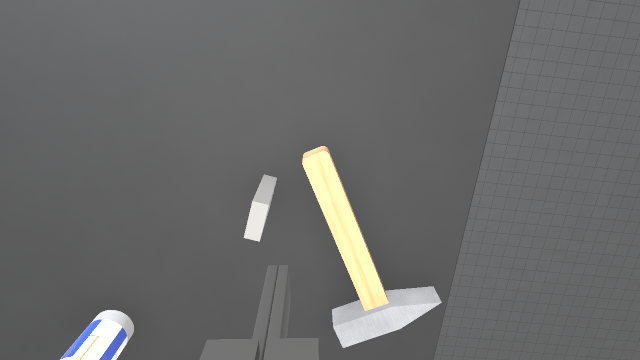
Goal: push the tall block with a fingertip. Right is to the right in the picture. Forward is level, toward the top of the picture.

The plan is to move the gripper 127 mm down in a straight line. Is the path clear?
Yes.
